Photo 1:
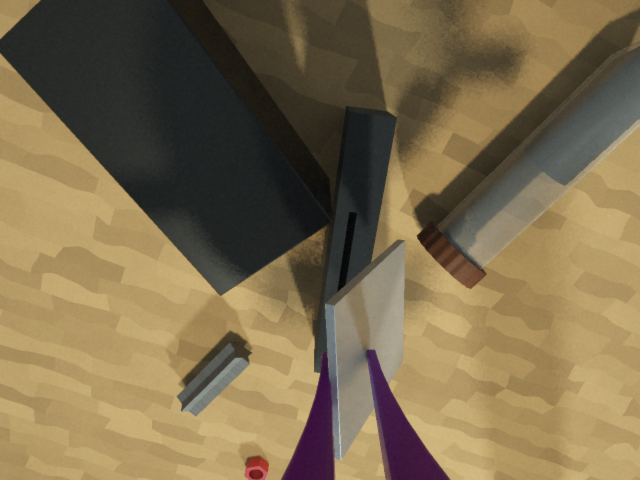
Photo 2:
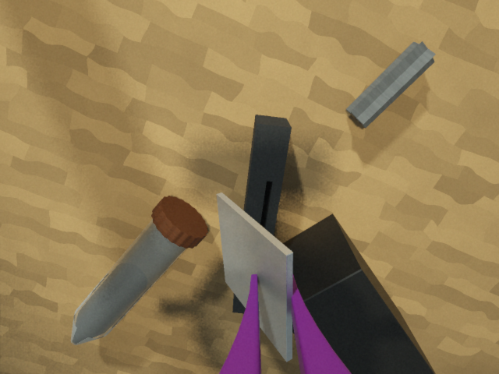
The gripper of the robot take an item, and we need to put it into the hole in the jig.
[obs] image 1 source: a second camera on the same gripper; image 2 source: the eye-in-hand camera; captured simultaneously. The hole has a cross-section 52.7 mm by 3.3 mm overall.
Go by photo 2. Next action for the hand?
Tilt the item's back end 29.3 degrees left, pivoting on its leading end. Roll it 10.4 degrees clockwise, as seen from its back end. Shift the item 20.9 mm right and 2.9 mm away from the camera. Then push it straight in.
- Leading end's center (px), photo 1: [400, 302]
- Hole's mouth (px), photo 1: [344, 269]
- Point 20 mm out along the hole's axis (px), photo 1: [347, 291]
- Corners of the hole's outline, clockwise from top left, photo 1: [349, 211], [357, 212], [339, 321], [332, 320]
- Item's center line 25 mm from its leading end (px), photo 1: [376, 333]
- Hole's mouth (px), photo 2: [263, 224]
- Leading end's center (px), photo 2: [223, 239]
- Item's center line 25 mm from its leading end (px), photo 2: [247, 266]
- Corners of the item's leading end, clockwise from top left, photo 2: [216, 193], [221, 192], [230, 279], [225, 281]
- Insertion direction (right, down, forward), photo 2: [-0.01, -0.38, 0.92]
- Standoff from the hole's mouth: 23.0 mm
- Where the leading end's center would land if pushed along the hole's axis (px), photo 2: [226, 218]
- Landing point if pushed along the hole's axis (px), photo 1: [391, 276]
